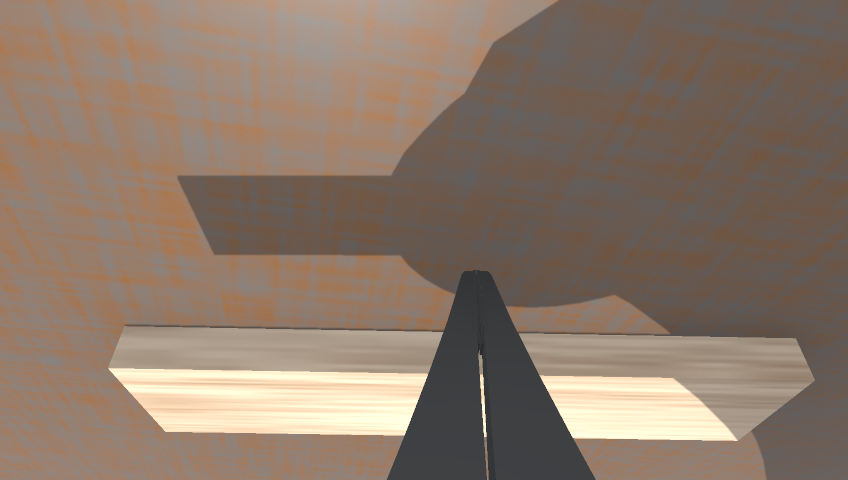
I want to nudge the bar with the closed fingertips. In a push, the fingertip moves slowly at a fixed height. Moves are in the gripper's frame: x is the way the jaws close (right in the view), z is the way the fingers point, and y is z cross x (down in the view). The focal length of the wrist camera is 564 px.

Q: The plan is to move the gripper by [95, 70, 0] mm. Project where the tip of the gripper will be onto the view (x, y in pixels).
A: [765, 407]

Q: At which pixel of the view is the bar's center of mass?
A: [457, 388]

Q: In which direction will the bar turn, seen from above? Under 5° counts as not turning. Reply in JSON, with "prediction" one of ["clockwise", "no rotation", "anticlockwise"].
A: {"prediction": "clockwise"}

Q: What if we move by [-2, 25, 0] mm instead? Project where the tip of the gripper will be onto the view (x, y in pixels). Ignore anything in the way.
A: [462, 334]

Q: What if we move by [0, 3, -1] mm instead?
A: [474, 287]

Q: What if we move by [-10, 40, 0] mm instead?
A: [427, 362]

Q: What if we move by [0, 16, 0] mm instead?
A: [471, 314]
